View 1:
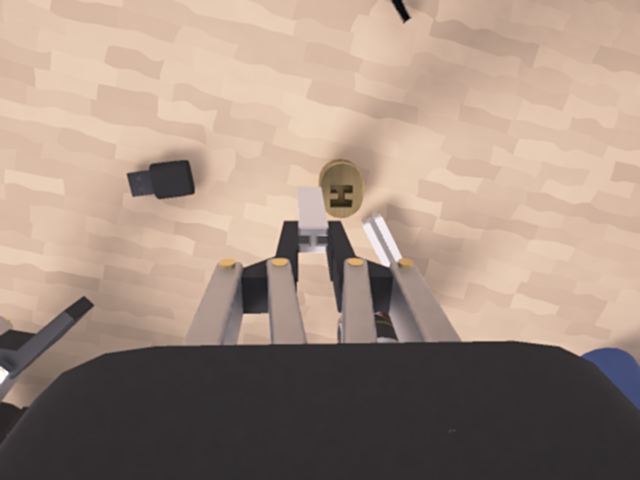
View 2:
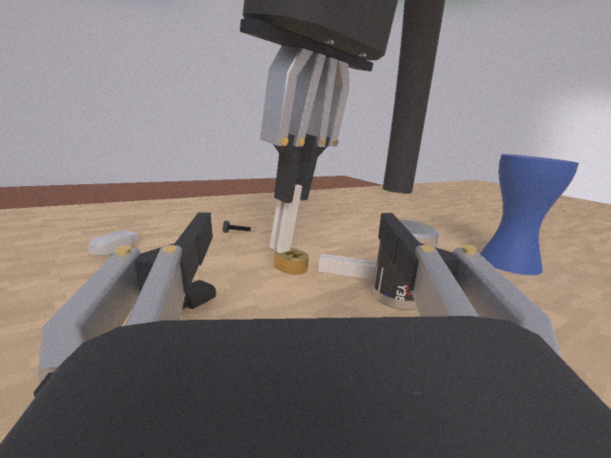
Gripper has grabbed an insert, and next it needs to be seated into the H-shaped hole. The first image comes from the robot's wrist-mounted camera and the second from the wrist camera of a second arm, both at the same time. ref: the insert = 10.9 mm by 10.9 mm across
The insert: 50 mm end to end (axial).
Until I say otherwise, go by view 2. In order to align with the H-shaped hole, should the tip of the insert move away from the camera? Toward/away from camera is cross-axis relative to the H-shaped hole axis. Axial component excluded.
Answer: Yes

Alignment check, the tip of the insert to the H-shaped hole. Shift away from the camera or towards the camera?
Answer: Away

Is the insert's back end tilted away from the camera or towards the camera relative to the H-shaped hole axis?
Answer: Towards

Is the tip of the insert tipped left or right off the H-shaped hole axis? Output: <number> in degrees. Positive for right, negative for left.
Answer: -5.6

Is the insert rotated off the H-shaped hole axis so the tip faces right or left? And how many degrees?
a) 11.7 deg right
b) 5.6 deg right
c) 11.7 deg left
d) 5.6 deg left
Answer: d
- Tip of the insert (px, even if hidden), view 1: [309, 197]
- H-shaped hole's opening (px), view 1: [341, 196]
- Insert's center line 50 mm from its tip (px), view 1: [313, 240]
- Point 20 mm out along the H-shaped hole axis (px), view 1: [345, 205]
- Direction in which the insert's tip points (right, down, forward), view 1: [-0.06, -0.41, 0.91]
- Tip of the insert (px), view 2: [279, 249]
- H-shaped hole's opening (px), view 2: [294, 254]
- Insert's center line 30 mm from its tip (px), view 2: [286, 211]
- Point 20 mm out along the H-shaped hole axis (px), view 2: [296, 229]
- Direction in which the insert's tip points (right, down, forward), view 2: [-0.18, 0.92, 0.36]
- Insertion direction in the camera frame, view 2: [-0.09, 0.95, 0.29]
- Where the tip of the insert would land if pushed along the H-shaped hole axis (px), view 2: [279, 258]
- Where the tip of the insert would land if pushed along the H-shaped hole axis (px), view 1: [308, 194]
